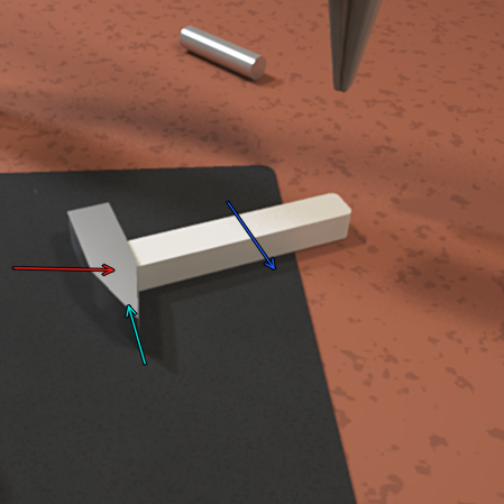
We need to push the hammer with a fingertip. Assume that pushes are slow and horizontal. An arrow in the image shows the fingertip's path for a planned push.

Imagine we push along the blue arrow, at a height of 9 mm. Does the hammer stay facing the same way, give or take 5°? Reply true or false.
false
